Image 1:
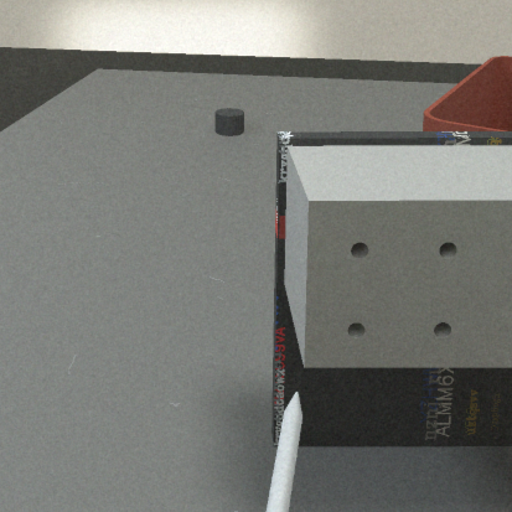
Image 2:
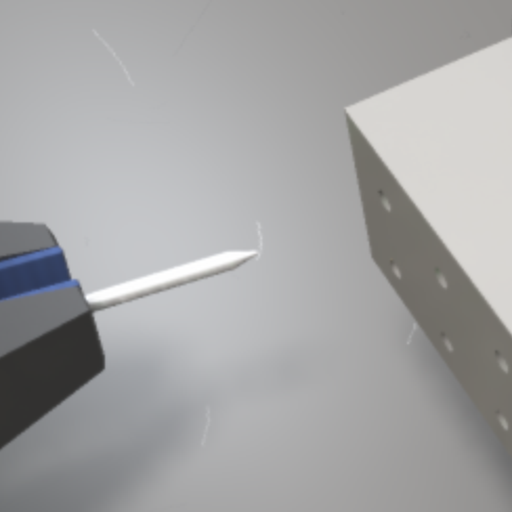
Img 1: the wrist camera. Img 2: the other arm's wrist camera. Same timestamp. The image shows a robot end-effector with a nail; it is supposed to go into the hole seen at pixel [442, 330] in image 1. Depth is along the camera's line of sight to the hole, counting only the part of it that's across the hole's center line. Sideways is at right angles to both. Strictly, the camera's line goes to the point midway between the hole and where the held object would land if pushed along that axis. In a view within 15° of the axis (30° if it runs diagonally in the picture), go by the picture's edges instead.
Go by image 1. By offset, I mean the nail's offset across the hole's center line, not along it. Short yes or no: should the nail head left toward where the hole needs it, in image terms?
No
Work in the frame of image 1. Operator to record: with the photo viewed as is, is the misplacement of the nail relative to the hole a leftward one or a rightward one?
Leftward
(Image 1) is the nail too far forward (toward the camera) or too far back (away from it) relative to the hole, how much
too far forward, 13.7 mm
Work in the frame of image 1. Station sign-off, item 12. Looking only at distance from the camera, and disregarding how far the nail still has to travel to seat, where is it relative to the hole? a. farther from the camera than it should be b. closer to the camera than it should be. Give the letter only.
b
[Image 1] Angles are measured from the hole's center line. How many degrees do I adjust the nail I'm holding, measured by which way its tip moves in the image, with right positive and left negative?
-17°
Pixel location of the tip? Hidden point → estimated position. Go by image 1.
(296, 393)
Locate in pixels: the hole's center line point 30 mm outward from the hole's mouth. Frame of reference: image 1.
(506, 437)
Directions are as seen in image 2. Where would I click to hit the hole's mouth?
(446, 341)
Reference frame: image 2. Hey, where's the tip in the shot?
(257, 252)
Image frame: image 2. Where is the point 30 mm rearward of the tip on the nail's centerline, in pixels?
(99, 300)
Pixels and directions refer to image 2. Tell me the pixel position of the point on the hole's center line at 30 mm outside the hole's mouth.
(294, 419)
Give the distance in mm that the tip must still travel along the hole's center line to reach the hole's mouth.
20.0 mm
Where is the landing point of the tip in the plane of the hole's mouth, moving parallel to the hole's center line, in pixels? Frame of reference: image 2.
(353, 208)
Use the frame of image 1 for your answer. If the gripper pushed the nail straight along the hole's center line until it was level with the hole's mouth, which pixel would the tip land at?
(283, 327)
